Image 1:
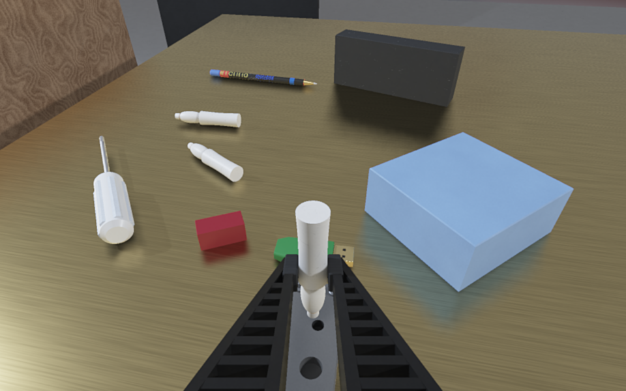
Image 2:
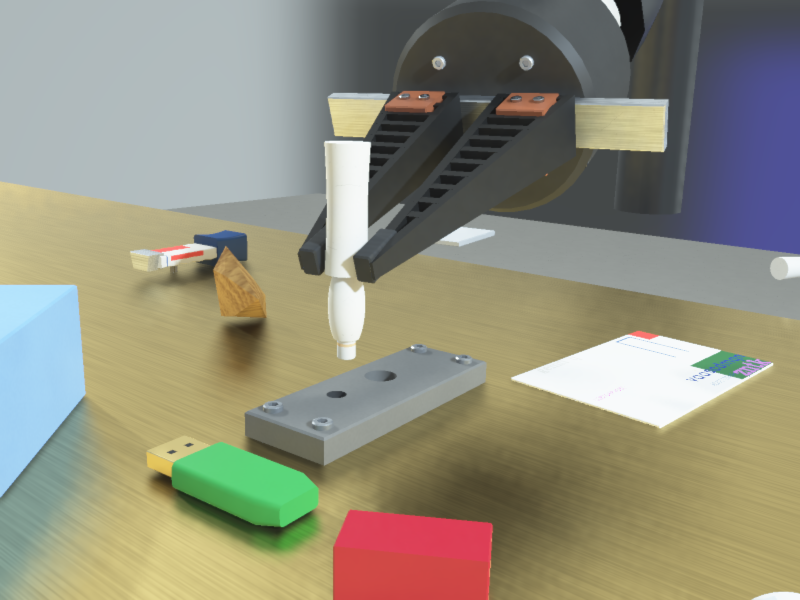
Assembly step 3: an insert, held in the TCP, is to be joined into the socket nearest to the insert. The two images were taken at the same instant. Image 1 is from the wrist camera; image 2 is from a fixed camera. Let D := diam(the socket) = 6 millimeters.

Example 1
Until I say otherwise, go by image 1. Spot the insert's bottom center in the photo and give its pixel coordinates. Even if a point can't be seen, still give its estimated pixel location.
[312, 313]

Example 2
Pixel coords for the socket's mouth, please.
[317, 325]

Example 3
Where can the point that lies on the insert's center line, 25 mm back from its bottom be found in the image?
[312, 277]

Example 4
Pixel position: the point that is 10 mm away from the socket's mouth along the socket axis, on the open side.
[318, 312]

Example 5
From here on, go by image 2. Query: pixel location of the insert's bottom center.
[346, 357]

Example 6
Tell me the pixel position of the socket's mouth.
[336, 394]

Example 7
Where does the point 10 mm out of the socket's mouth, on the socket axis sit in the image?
[336, 361]

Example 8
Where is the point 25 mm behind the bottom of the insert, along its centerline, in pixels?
[346, 272]

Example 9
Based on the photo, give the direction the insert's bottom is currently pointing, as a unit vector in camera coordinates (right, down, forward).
[-0.02, 0.97, 0.24]

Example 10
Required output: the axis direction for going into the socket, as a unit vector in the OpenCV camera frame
[-0.02, 0.97, 0.24]

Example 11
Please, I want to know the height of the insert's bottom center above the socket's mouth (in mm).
11.4

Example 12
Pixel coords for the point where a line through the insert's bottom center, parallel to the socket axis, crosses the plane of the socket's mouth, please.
[345, 394]

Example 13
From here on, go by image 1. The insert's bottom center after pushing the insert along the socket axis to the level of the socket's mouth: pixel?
[312, 327]

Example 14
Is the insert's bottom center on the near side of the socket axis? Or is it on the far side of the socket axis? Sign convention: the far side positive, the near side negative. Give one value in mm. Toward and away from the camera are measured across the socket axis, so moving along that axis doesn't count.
-1.5

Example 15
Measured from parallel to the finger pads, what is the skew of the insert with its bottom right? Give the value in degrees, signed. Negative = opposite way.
0

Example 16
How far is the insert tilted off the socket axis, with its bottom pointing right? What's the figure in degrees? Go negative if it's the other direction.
0

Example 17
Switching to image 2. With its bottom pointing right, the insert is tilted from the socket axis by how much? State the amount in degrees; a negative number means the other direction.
0
